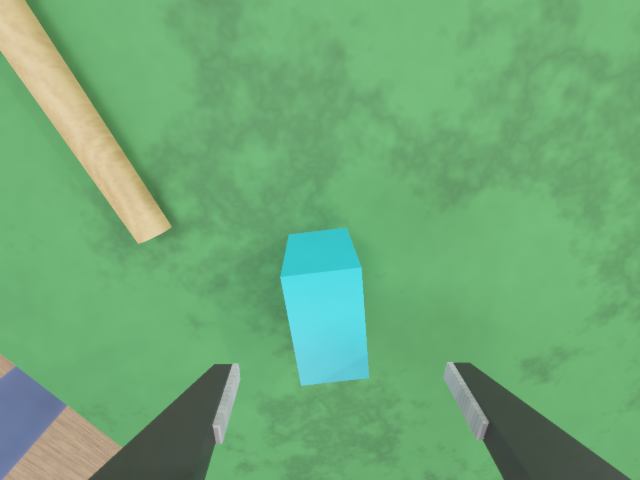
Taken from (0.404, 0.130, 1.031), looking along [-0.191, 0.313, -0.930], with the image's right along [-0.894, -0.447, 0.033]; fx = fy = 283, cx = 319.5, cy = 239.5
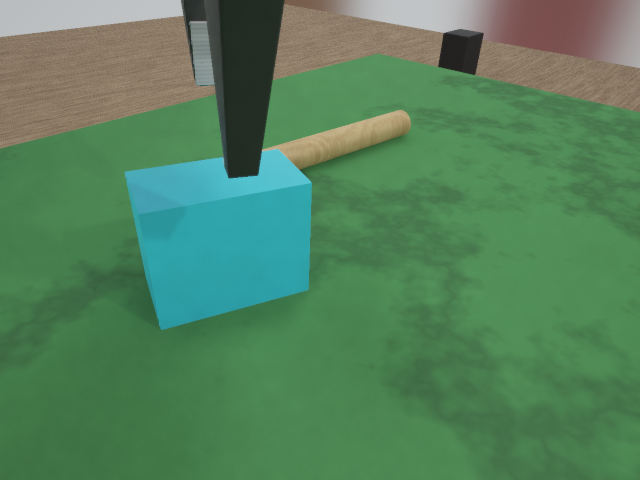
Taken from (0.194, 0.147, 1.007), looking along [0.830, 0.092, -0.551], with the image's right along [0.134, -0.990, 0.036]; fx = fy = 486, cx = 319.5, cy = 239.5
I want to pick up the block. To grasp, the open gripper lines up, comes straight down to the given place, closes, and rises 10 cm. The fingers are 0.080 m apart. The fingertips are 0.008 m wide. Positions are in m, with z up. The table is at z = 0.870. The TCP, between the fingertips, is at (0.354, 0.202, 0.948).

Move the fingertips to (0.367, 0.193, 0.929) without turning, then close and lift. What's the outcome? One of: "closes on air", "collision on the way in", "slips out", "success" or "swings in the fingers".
closes on air
